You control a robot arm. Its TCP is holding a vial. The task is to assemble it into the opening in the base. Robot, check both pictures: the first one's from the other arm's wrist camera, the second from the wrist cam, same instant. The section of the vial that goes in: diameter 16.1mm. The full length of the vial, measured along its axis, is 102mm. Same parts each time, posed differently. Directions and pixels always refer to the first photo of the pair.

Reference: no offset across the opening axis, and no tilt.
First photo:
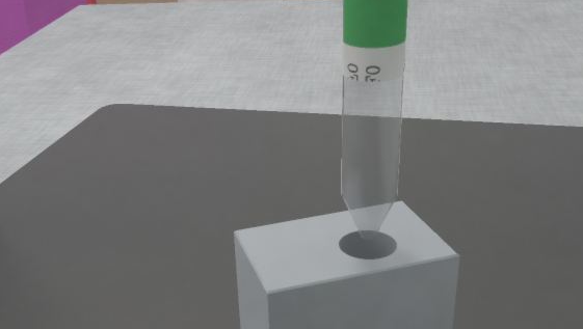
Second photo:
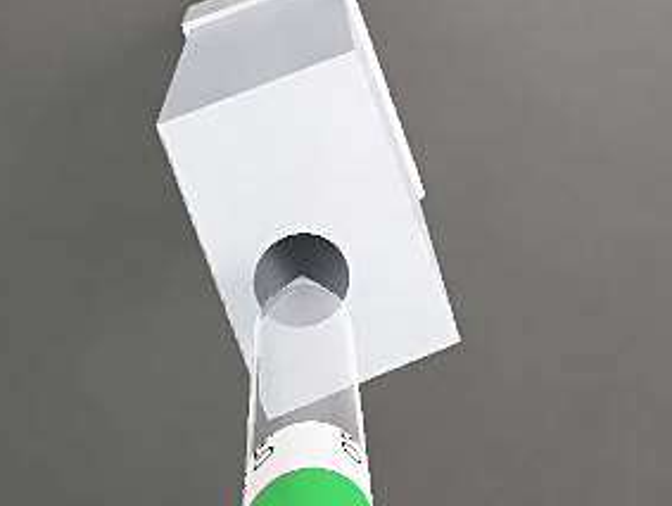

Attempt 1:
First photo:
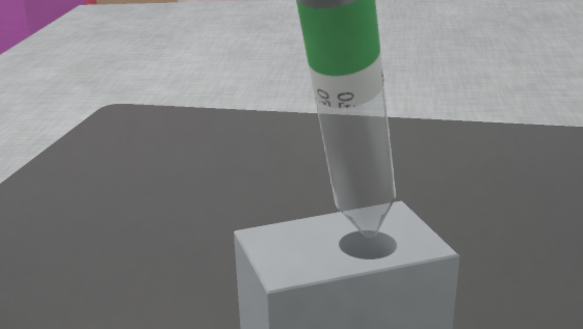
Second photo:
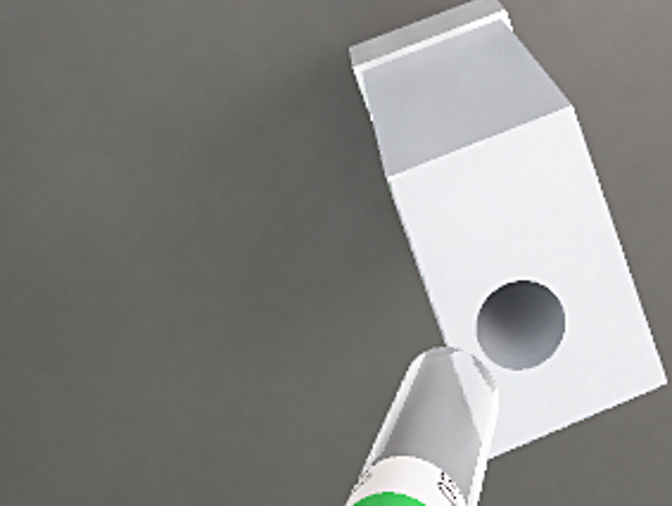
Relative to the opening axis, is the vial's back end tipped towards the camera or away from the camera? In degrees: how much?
18.2° towards
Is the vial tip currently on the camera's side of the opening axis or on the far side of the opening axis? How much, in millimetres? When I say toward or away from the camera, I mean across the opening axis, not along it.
13 mm to the camera's side
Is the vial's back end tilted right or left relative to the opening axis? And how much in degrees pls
6.9° left
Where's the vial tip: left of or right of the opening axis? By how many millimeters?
1 mm right
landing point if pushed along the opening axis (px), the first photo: (369, 267)
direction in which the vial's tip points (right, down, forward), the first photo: [0.24, 0.67, 0.70]
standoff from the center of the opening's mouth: 12 mm

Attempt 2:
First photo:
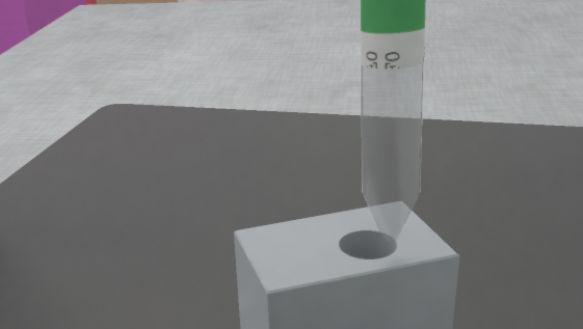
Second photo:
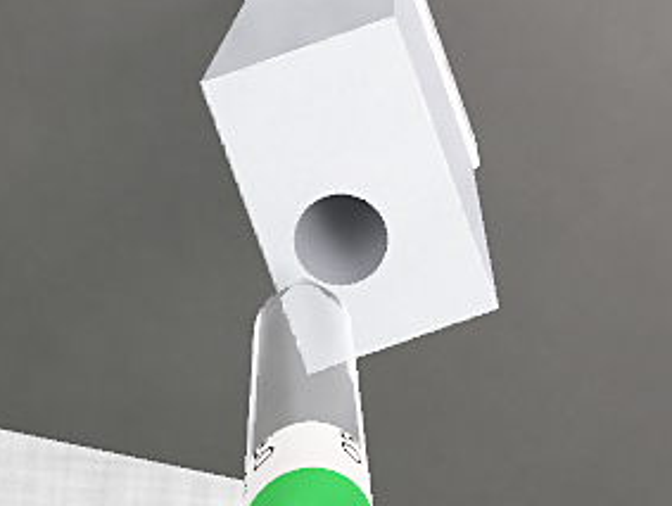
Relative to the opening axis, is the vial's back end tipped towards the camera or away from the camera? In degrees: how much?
5.5° away
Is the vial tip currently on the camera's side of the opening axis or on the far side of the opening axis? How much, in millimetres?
6 mm to the camera's side
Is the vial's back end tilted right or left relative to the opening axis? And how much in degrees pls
1.8° left
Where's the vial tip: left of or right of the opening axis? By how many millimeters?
6 mm right
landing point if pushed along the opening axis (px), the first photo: (389, 255)
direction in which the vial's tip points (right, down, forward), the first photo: [0.08, 0.92, 0.39]
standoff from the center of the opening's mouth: 6 mm

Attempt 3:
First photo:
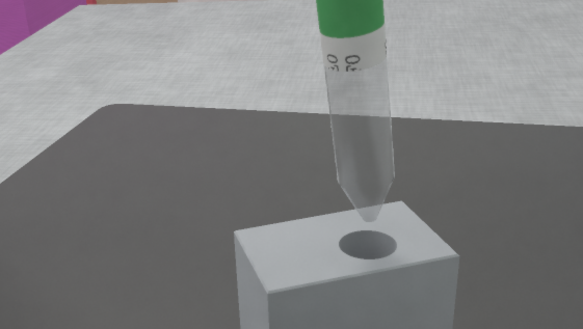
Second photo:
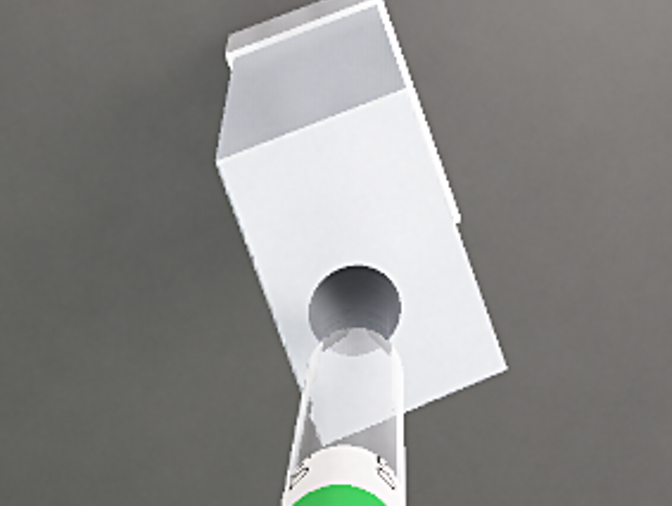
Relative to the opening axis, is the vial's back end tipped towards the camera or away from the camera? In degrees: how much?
6.5° towards
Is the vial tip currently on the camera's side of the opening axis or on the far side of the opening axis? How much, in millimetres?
0 mm
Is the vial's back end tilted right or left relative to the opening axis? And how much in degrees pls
5.8° left
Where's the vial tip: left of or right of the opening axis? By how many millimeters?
0 mm
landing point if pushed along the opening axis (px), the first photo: (368, 244)
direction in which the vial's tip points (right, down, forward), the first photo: [0.19, 0.81, 0.56]
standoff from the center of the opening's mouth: 9 mm

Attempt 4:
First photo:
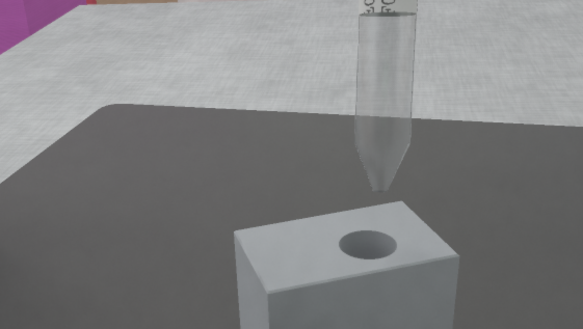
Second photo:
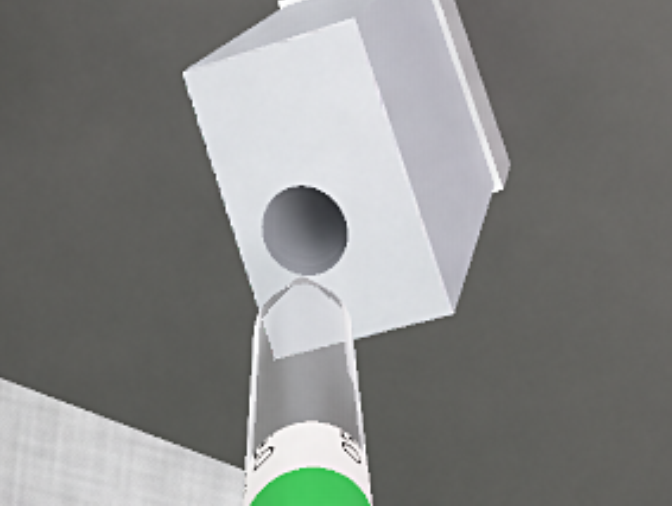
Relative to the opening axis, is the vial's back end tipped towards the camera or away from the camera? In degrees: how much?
18.0° away
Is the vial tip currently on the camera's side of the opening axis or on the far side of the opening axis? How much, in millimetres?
5 mm to the far side
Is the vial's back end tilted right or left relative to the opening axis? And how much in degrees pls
0.3° right
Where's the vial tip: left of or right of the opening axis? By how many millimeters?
3 mm right
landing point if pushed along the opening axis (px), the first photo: (378, 237)
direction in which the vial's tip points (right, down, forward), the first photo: [0.00, 0.98, 0.20]
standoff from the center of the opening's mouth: 16 mm
